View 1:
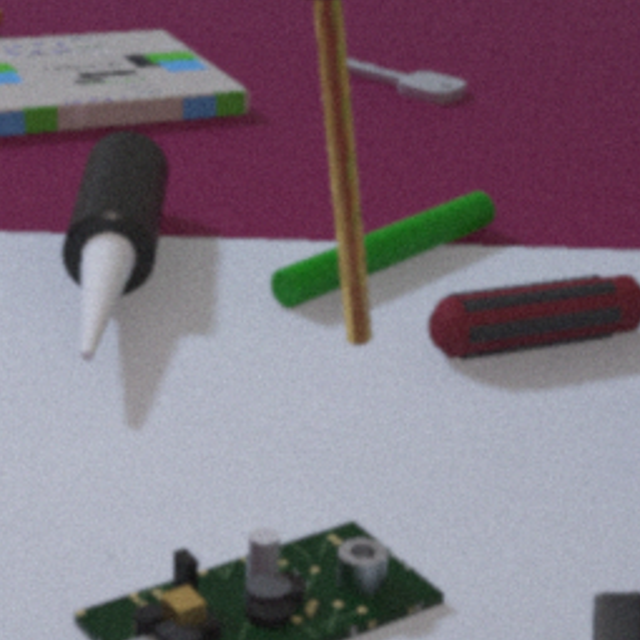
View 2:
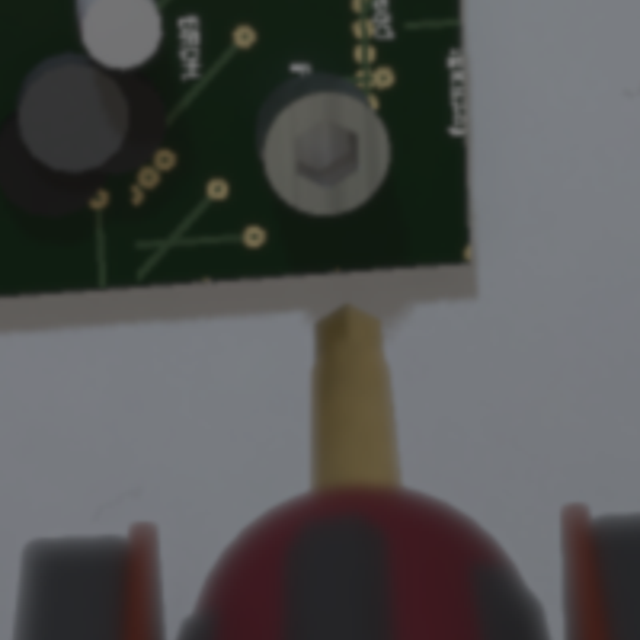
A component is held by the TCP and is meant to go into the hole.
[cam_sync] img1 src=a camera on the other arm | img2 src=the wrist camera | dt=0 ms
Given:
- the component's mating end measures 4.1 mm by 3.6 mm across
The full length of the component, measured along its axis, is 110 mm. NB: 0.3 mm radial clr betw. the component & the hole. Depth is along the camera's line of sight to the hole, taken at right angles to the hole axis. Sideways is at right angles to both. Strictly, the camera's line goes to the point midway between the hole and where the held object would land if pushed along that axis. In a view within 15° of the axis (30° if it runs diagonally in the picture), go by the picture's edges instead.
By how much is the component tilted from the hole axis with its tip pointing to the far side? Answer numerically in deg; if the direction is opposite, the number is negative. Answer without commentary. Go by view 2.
8
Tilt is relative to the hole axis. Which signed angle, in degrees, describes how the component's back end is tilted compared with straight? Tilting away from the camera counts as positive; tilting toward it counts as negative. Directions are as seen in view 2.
-8°
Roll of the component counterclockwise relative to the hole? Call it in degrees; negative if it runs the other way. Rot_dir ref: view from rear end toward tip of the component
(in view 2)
0
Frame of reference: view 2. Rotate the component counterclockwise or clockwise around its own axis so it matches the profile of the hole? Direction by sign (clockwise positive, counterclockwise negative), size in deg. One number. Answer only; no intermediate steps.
0
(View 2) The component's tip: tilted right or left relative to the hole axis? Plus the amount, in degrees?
Right, 4°
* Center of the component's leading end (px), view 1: (360, 341)
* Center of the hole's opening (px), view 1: (363, 551)
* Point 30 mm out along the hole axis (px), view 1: (374, 393)
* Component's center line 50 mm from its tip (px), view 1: (330, 34)
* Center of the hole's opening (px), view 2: (326, 153)
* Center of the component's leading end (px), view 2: (348, 339)
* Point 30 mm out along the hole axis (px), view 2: (388, 281)
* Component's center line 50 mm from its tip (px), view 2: (361, 591)
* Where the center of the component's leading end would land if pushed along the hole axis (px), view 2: (272, 158)
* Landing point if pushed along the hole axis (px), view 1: (345, 557)
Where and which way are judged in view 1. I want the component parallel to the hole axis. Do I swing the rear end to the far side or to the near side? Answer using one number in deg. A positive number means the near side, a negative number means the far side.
1
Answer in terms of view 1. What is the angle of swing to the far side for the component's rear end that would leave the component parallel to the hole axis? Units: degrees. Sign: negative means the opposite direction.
-1
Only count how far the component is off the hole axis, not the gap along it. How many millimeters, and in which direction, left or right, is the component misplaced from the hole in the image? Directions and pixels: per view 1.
2.9 mm, left
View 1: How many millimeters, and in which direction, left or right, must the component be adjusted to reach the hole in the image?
2.9 mm, right
